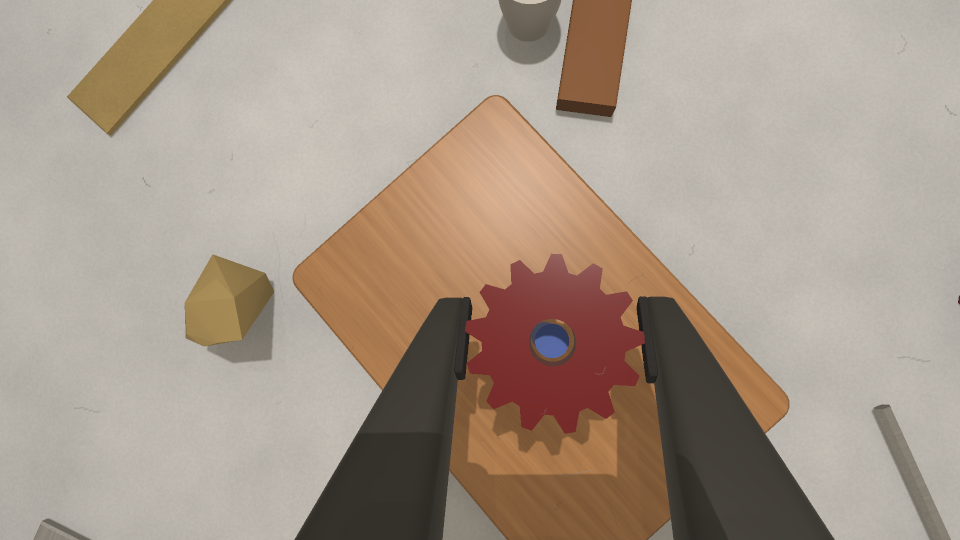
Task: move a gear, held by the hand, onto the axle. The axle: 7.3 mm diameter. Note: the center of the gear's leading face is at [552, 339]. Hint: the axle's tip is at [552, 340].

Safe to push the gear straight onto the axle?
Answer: No. Tilt the gear's back end 4° to the right, pivoting on its leading end. Then push it straight on.

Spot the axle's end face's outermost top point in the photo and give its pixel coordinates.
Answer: [551, 323]

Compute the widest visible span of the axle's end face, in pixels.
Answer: 35

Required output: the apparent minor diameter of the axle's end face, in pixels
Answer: 34

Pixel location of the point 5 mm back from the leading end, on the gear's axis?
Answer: [552, 341]

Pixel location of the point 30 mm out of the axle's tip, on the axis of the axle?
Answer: [565, 350]

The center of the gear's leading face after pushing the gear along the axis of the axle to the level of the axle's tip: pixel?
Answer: [551, 339]
